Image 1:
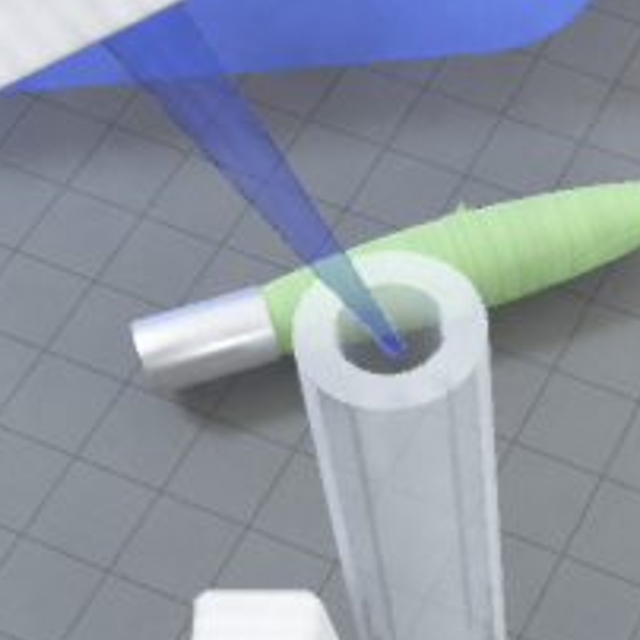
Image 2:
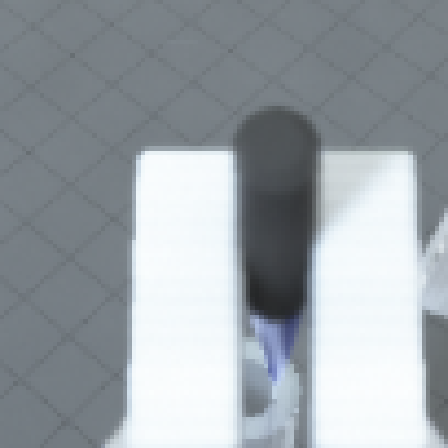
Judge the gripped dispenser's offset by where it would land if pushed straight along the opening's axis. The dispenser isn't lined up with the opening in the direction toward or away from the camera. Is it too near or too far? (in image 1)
Too near
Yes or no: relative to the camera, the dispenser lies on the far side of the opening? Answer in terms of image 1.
No
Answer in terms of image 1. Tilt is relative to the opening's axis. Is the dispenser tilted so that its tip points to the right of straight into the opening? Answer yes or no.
yes
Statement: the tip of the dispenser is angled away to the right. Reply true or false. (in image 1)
true
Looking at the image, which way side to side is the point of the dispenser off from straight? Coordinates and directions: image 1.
Right
